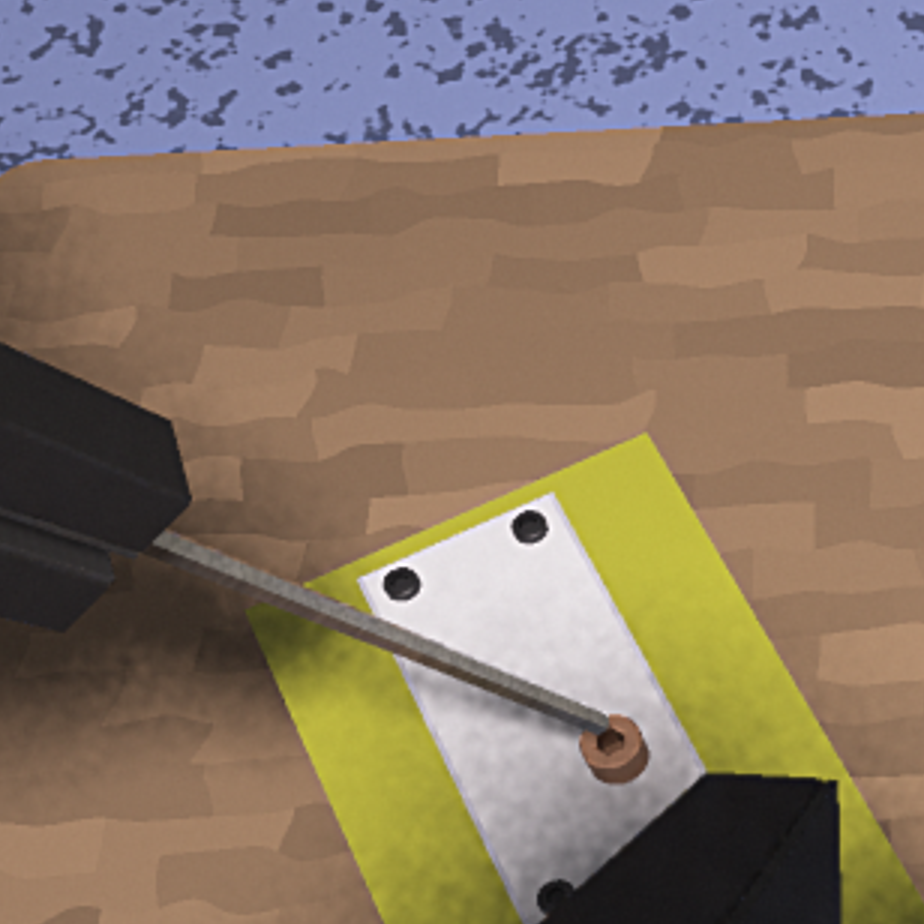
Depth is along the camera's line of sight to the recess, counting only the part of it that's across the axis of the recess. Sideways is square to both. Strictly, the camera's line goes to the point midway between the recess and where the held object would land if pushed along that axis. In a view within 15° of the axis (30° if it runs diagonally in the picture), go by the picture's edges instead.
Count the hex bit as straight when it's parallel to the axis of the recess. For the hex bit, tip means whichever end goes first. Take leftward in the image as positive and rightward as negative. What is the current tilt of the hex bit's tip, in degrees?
-31.3°
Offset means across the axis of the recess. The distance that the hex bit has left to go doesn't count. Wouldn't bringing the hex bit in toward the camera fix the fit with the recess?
No
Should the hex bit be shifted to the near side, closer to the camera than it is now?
No
